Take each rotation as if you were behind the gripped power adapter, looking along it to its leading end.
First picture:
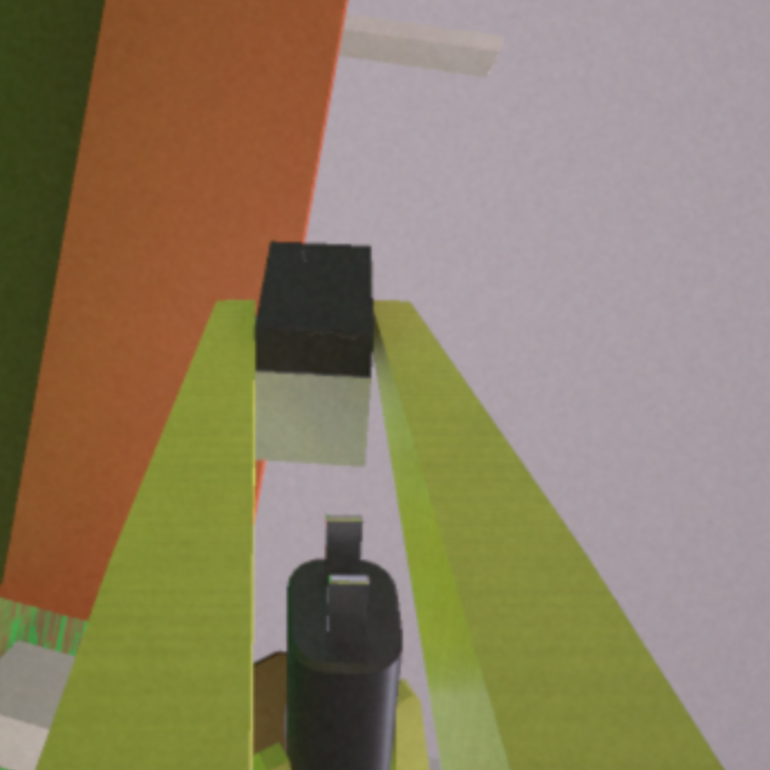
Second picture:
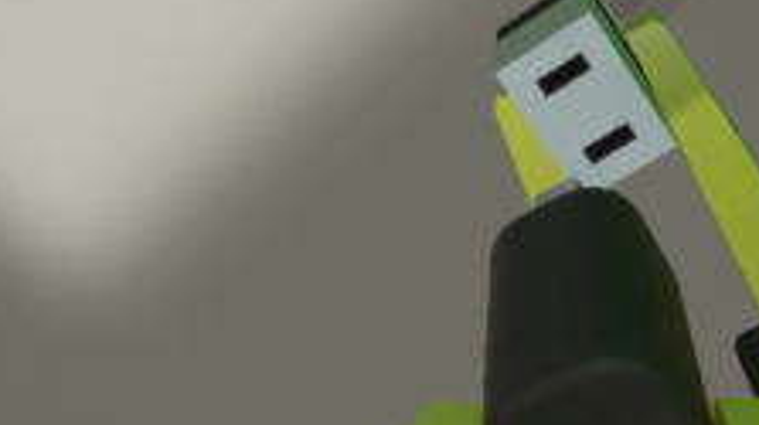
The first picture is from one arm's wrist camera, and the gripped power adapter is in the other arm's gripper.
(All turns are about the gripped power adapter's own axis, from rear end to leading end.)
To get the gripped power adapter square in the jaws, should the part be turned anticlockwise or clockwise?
Clockwise

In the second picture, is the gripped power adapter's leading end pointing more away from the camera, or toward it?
Away

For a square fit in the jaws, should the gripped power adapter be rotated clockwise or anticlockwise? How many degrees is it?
Clockwise, 29°
